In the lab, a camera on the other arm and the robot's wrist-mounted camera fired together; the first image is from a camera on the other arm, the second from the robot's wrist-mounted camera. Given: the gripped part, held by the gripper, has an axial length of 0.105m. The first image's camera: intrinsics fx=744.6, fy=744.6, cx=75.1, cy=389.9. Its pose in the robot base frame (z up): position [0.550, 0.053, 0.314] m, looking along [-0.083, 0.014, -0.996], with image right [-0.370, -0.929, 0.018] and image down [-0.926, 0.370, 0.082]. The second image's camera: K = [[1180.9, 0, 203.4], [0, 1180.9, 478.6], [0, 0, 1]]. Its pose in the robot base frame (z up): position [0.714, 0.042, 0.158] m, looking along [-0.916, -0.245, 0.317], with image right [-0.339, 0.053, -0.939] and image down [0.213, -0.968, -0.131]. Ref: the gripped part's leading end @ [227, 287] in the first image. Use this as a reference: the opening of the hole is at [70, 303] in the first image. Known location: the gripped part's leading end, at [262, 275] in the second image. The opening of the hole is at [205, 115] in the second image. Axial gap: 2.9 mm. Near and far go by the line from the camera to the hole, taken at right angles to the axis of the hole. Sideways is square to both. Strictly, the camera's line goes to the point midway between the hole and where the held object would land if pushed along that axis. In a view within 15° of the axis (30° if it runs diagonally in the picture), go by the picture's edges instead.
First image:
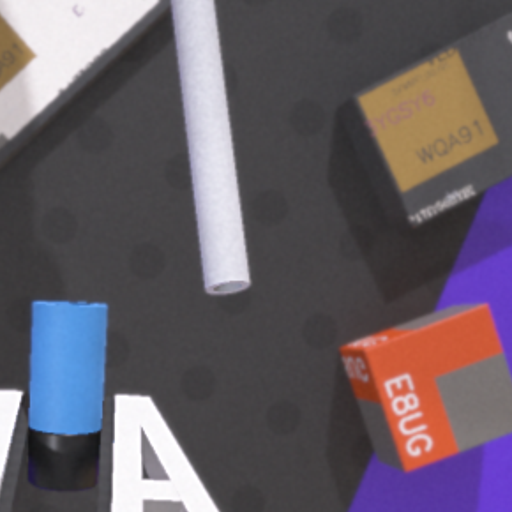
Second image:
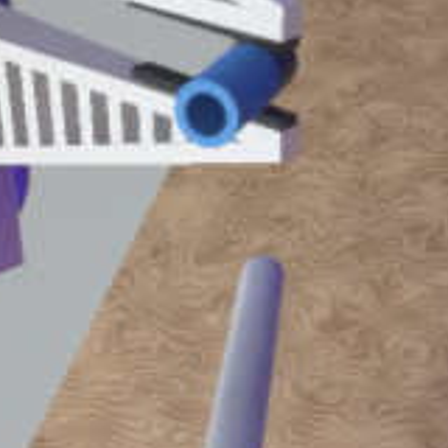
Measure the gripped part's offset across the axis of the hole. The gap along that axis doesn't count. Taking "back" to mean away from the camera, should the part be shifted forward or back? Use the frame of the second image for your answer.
forward
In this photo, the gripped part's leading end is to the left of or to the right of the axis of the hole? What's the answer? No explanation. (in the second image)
right
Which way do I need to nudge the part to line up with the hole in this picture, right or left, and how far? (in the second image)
Left, 21 mm
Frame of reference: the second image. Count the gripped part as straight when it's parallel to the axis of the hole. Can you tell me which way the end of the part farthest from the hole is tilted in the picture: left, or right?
Right
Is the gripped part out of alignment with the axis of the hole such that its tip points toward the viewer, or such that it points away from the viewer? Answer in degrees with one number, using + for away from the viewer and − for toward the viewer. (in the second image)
18
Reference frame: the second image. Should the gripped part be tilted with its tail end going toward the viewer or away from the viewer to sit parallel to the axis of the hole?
away
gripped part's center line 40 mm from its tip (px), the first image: [195, 31]
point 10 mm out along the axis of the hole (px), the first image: [73, 225]
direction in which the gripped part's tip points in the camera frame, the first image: [0.09, 0.98, -0.16]
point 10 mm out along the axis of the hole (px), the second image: [175, 142]
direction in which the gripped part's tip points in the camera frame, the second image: [0.10, -0.50, 0.86]
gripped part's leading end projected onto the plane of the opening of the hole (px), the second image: [270, 266]
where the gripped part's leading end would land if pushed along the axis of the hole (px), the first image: [226, 307]
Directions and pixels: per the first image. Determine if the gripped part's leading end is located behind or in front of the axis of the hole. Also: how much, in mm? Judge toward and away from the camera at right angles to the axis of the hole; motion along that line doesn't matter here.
behind, 11 mm
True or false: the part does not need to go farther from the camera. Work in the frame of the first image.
True
